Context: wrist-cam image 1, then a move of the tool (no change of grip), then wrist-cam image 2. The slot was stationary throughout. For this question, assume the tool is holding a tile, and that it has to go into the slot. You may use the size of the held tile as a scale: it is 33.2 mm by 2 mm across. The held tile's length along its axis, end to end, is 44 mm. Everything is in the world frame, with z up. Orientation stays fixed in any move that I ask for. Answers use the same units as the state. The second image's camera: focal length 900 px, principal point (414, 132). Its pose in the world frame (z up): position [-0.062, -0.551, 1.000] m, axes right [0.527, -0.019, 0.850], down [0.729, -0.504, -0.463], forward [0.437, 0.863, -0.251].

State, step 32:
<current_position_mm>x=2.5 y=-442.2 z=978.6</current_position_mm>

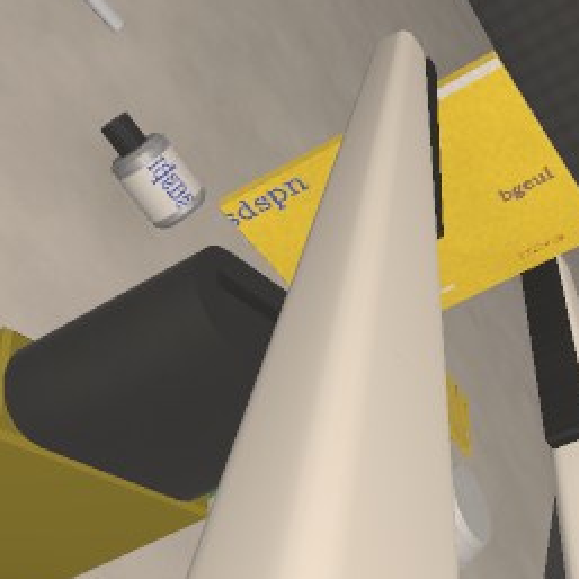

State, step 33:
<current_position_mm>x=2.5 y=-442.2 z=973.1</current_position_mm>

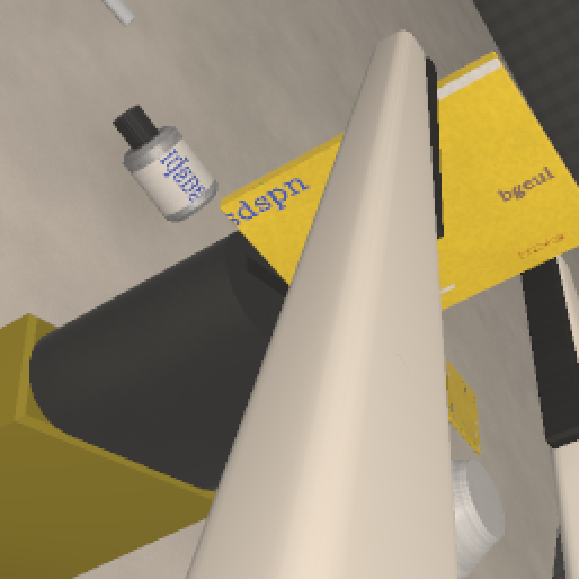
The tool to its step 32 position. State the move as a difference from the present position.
x=0.0 y=0.0 z=5.5

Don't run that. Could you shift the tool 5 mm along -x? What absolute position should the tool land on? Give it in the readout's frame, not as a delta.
x=-2.5 y=-442.2 z=973.1
